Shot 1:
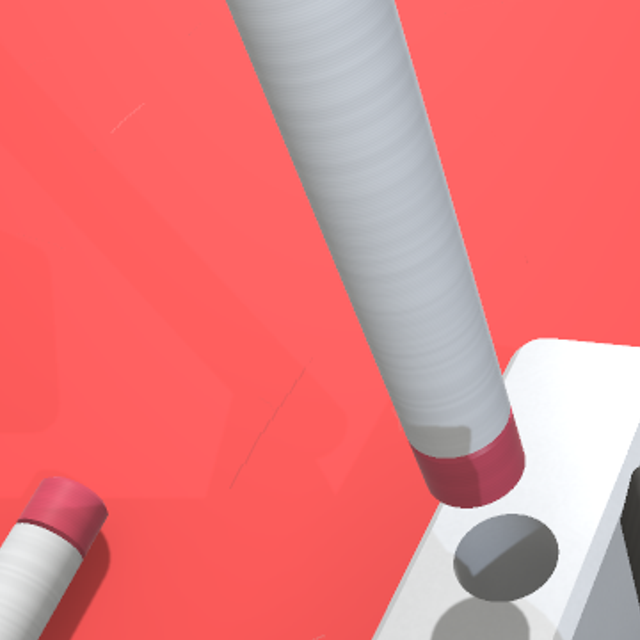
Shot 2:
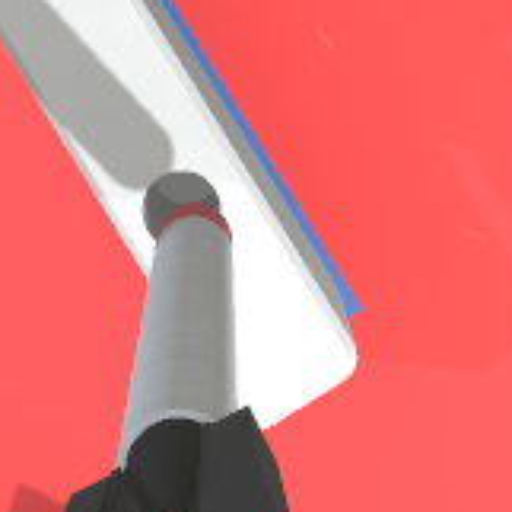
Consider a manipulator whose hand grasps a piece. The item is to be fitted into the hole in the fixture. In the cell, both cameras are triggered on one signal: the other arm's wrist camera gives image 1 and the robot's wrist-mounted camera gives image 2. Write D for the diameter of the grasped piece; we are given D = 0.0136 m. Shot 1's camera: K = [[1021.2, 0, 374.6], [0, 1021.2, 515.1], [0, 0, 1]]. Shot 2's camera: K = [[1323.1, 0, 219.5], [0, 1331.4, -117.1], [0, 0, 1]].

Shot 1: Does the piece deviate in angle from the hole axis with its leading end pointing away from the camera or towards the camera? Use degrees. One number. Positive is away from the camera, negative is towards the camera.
0

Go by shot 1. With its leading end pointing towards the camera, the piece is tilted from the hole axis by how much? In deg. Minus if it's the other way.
0

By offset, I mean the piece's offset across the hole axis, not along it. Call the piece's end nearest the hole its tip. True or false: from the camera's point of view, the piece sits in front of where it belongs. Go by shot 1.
False
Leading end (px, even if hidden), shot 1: (476, 472)
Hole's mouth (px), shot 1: (505, 556)
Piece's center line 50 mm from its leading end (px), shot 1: (362, 148)
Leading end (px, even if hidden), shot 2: (194, 238)
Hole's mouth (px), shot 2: (181, 210)
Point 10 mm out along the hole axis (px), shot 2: (180, 223)
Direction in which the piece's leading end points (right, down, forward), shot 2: [0.00, 0.00, 1.00]
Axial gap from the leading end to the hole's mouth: 15.8 mm
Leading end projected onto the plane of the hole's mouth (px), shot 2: (196, 216)
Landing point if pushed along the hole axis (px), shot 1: (500, 540)

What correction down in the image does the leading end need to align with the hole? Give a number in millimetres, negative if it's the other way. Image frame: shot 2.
-1.2
